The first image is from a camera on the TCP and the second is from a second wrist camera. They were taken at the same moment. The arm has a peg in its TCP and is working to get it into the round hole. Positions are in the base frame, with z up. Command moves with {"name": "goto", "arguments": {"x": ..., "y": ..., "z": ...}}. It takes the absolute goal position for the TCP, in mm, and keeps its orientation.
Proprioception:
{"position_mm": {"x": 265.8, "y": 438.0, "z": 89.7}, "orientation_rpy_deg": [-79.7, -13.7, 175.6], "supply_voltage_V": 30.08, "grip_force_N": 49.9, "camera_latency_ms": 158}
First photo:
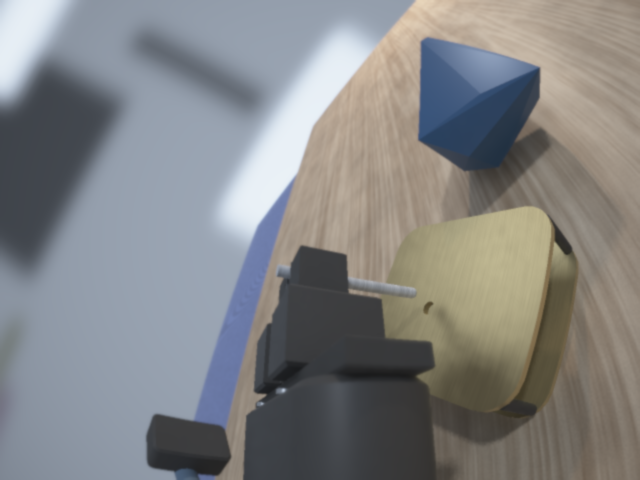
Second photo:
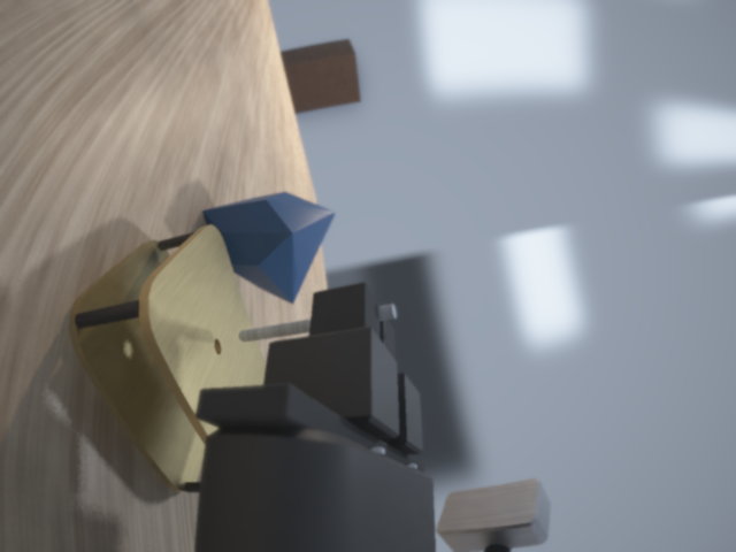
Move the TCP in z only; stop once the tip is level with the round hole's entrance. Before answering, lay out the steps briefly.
Now at {"x": 265.8, "y": 438.0, "z": 89.7}
Move by {"x": 0.0, "y": 0.0, "z": -9.1}
x: 265.8 + 0.0 = 265.8
y: 438.0 + 0.0 = 438.0
z: 89.7 - 9.1 = 80.6
=> {"name": "goto", "arguments": {"x": 265.8, "y": 438.0, "z": 80.6}}

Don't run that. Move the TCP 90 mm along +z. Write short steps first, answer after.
Now at {"x": 265.8, "y": 438.0, "z": 89.7}
Move by {"x": 0.0, "y": 0.0, "z": 90.0}
x: 265.8 + 0.0 = 265.8
y: 438.0 + 0.0 = 438.0
z: 89.7 + 90.0 = 179.7
=> {"name": "goto", "arguments": {"x": 265.8, "y": 438.0, "z": 179.7}}
